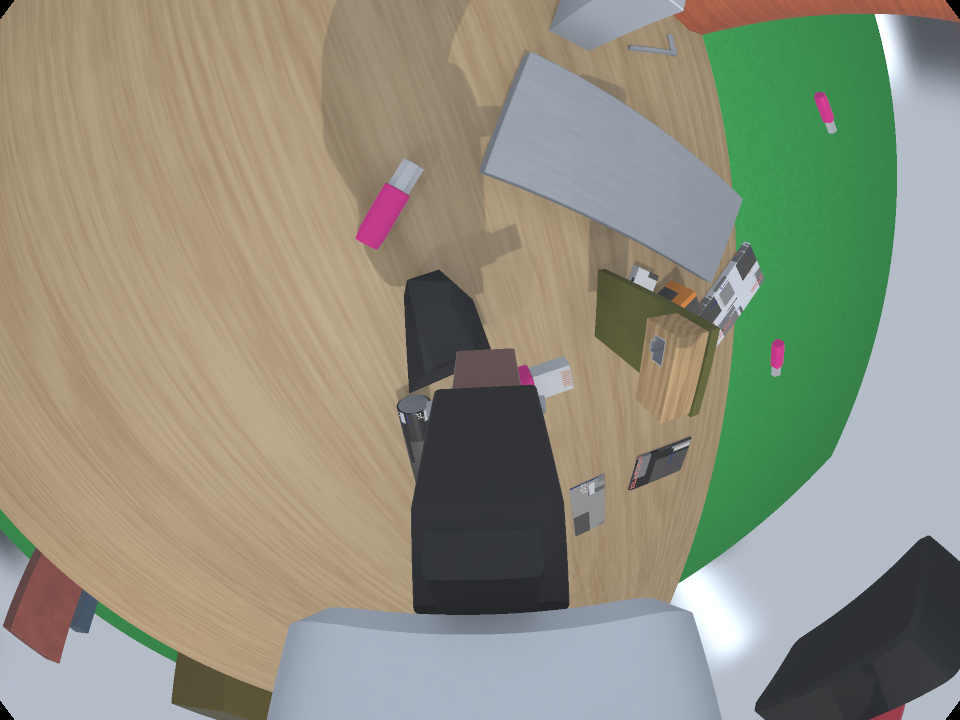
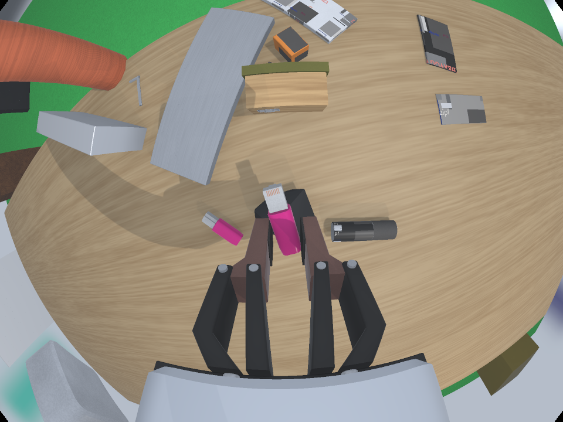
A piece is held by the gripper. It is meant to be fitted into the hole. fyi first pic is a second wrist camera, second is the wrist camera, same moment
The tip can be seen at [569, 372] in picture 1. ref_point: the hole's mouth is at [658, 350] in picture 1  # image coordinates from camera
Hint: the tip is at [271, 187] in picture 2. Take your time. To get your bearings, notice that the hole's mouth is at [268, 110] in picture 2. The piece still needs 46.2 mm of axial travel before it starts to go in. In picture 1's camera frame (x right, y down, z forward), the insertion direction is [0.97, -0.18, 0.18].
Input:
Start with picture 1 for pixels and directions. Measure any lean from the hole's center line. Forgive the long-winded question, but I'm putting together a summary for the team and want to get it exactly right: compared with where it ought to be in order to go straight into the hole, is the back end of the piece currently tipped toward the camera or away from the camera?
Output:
Away

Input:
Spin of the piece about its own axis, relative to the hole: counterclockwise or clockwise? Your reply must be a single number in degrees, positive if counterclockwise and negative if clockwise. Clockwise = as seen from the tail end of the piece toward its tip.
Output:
-3

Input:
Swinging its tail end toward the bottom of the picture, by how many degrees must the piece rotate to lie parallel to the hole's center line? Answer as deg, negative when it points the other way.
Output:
-6

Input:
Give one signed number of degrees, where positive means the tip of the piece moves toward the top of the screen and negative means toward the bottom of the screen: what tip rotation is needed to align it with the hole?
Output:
-6
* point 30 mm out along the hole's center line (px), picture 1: [602, 363]
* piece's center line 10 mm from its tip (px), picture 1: [545, 380]
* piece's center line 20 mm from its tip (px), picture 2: [281, 216]
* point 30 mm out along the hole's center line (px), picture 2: [270, 160]
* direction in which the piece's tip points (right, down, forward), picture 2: [-0.27, -0.88, -0.40]
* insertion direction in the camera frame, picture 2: [-0.04, -0.96, -0.28]
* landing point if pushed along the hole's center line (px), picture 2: [268, 110]
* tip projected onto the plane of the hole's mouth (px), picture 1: [660, 351]
